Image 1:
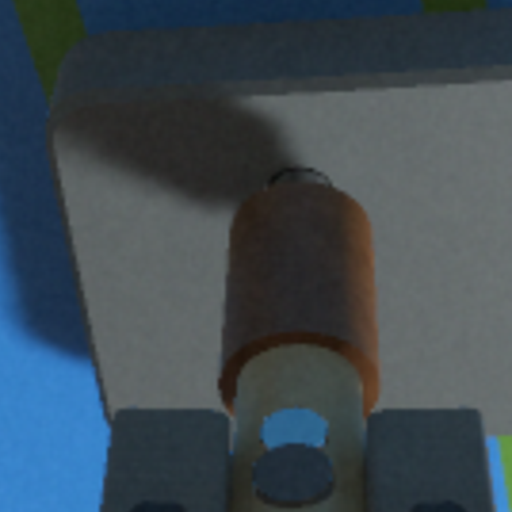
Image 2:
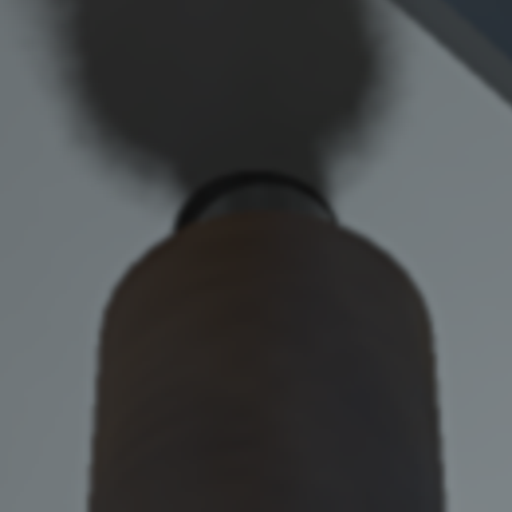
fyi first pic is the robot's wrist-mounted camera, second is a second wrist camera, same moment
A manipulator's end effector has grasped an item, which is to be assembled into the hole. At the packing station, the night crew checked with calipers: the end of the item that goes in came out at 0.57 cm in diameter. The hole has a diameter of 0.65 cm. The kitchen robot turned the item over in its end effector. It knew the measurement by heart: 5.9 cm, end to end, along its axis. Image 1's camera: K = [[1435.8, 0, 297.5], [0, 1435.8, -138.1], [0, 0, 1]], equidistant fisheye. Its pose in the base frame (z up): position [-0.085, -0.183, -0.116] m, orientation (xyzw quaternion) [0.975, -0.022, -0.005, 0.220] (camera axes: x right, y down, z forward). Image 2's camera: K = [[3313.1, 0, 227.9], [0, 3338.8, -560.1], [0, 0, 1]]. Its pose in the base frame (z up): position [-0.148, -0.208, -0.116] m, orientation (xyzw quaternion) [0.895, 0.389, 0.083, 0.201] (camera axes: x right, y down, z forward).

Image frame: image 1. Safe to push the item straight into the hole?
Yes. It's lined up and straight, so guide it straight in.
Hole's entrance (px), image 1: (298, 195)
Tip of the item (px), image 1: (301, 194)
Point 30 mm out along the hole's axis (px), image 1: (298, 447)
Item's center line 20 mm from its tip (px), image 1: (299, 350)
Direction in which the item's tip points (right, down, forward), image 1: [0.01, -0.42, 0.91]
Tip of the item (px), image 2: (266, 242)
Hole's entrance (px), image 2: (256, 240)
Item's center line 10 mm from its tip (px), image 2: (266, 424)
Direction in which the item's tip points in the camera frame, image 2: [0.01, -0.42, 0.91]
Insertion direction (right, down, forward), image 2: [0.01, -0.43, 0.91]
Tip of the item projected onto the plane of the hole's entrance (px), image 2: (266, 239)
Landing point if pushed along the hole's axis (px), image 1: (301, 192)
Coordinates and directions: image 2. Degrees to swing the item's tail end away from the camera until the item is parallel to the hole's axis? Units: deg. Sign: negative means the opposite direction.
1
